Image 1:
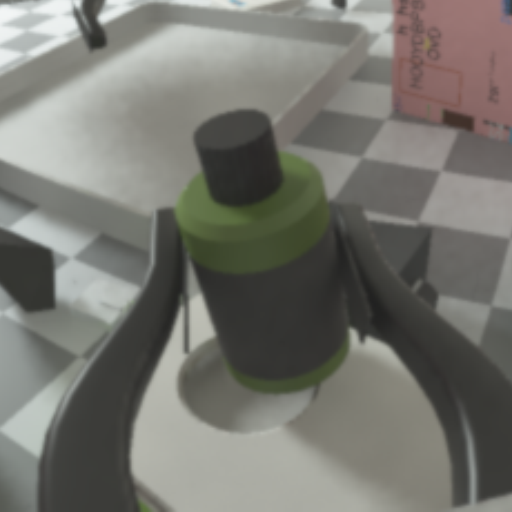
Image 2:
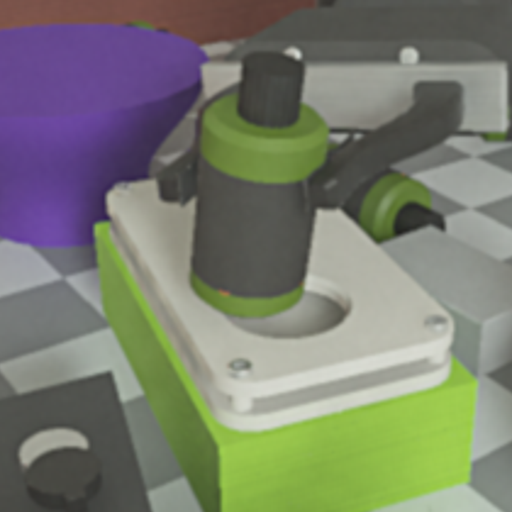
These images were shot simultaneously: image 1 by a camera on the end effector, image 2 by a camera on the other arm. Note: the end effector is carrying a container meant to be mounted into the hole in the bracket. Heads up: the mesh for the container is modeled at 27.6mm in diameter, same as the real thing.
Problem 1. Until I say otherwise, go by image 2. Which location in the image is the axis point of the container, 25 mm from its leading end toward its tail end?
(257, 199)
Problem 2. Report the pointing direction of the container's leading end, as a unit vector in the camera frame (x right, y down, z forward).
[-0.14, 0.85, 0.50]
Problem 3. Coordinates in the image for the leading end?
(246, 289)
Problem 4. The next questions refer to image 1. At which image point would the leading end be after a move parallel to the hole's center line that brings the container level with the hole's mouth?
(288, 362)
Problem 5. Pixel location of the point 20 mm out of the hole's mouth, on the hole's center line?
(244, 318)
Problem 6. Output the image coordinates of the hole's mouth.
(248, 378)
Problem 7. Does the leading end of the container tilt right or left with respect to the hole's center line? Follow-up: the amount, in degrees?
8.4° right
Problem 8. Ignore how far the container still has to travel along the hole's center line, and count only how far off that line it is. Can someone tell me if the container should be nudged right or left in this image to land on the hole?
It should be nudged left.
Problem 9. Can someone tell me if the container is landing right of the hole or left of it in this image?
It's landing right of it.
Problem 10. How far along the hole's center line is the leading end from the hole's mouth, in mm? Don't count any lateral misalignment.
4.0 mm
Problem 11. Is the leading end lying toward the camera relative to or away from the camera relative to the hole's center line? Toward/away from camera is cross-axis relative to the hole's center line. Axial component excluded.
away
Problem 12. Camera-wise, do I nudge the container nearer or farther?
nearer
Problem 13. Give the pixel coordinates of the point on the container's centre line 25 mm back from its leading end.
(268, 271)
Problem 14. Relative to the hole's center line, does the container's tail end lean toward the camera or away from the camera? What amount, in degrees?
1.4° away
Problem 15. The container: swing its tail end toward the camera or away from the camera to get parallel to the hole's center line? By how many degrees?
1.4° toward
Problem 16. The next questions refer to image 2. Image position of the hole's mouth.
(287, 304)
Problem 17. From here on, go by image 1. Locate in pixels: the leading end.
(288, 351)
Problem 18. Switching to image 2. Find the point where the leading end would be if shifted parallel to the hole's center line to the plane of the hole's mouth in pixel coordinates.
(246, 303)
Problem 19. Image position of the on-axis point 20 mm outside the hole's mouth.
(287, 230)
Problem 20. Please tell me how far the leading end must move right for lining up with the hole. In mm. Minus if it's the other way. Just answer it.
9.7
